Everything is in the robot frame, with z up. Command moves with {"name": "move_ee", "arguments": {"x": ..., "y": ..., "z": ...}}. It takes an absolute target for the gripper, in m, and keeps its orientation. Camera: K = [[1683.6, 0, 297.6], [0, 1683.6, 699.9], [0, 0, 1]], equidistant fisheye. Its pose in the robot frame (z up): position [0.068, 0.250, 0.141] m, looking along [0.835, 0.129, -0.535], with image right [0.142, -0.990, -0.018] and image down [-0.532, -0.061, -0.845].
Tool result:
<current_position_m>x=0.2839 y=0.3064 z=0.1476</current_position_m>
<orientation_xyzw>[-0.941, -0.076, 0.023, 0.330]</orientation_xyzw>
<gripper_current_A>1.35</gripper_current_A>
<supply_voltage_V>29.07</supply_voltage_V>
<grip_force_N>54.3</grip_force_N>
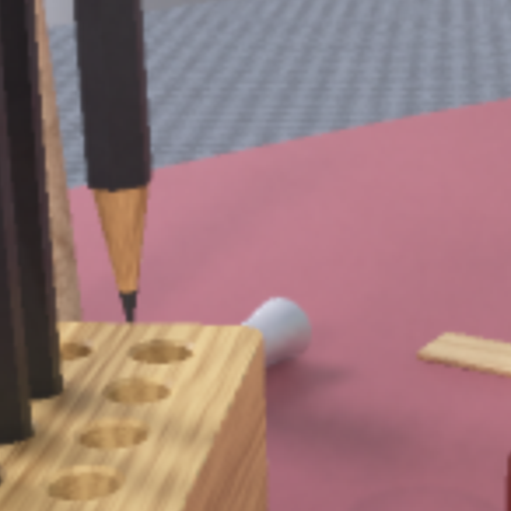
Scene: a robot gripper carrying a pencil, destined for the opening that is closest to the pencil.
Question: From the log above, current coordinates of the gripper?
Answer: x=0.2839 y=0.3064 z=0.1476
